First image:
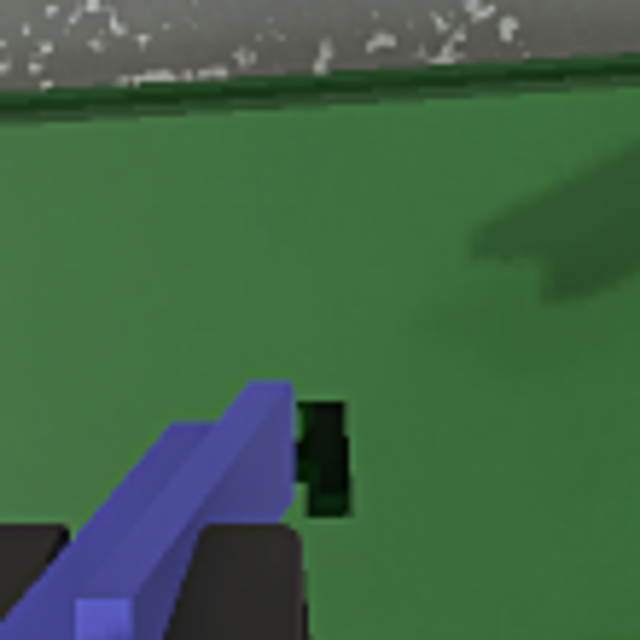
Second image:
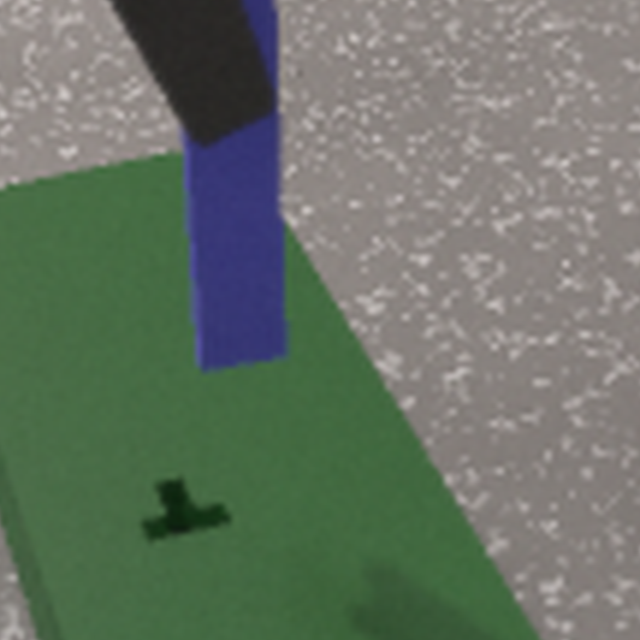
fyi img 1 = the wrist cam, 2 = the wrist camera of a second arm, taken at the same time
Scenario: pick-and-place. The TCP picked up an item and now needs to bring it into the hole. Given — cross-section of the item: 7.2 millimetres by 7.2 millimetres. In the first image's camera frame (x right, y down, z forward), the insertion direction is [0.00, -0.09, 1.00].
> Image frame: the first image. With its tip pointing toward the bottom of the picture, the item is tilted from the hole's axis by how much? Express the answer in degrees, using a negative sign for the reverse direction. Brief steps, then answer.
Tip at [233, 438]
30 mm back along its center line: [113, 597]
If it were straight, that would be at [116, 595]
The difference has a component of 1.5 px toward the bottom of the picture
At about 19.61 px/mm, that's 1.5 / 19.61 = 0.1 mm
Its tail end leans asin(0.1 / 30) = 0° that way
Final answer: 0

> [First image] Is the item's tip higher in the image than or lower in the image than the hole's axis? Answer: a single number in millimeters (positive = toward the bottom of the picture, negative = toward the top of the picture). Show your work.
Tip at [233, 438], hole at [290, 461]
Gap along the axis ≈ 16.4 mm
Pushed straight in, it lands at [282, 373]
Its miss has a component of 88.2 px toward the top of the picture
Scale that way ≈ 15.01 px/mm
Offset = 88.2 / 15.01 = 5.9 mm
Final answer: -5.9
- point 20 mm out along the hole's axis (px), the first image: [230, 552]
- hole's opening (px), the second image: [178, 506]
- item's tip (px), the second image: [235, 341]
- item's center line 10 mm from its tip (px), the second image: [230, 239]
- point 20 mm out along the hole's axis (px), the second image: [165, 320]
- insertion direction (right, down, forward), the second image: [0.11, 0.74, 0.67]
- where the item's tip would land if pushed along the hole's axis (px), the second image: [241, 491]
